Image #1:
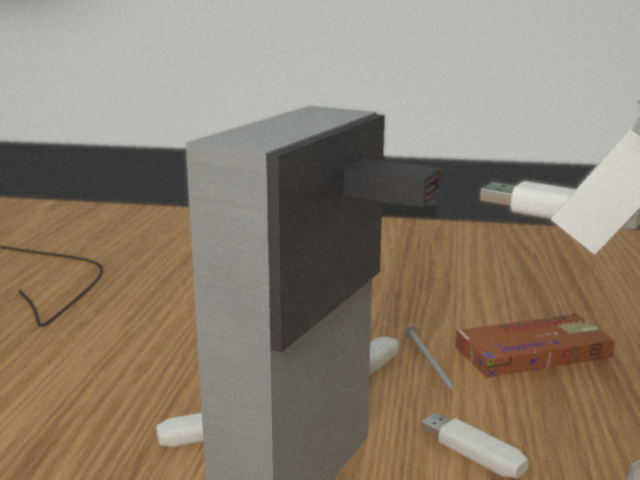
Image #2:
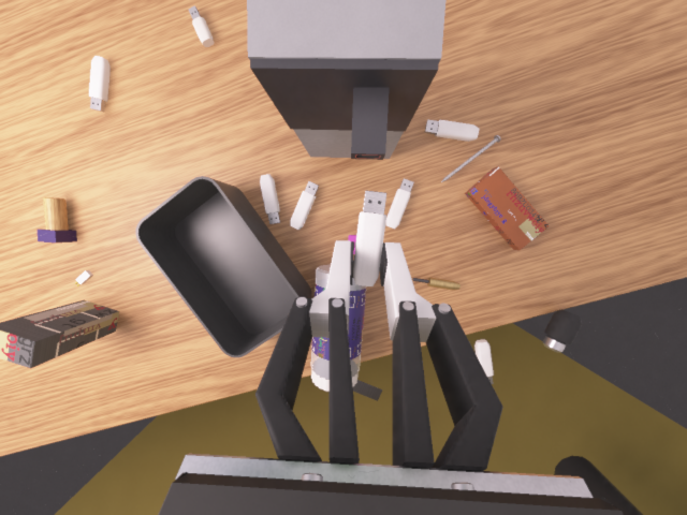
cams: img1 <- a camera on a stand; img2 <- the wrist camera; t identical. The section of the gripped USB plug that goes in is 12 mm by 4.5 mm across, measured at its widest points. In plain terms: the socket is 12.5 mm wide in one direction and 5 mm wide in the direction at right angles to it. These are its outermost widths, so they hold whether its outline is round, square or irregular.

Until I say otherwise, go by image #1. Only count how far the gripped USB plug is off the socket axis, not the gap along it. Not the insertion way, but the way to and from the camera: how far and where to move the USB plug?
5.3 mm closer to the camera

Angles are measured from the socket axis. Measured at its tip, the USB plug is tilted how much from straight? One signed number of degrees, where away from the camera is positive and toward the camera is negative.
+4°

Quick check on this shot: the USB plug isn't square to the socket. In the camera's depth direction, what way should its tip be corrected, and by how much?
Toward the camera, 4°

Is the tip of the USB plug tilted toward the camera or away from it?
away

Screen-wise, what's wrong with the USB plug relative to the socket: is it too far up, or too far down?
It's too far up on the screen.

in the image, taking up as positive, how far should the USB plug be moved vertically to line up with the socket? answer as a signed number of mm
-1.3 mm

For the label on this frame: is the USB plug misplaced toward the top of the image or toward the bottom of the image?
Top

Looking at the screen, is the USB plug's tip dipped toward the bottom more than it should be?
No
